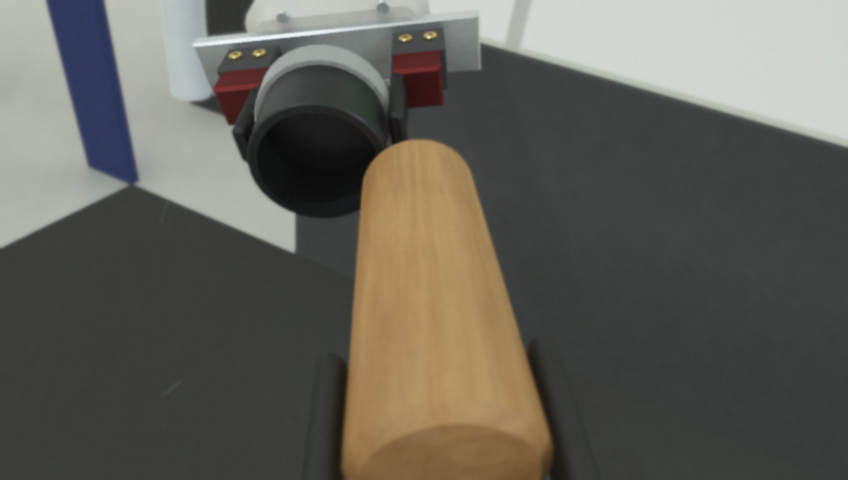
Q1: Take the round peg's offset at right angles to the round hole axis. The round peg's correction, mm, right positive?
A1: -24.9 mm
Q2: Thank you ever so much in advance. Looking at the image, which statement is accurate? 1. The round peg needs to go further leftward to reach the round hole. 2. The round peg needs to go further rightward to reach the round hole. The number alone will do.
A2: 1
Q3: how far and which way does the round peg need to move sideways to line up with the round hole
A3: 24.9 mm left
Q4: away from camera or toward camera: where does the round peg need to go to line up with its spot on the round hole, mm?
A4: toward camera, 1.9 mm
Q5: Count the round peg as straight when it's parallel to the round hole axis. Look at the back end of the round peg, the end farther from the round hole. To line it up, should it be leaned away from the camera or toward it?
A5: Away
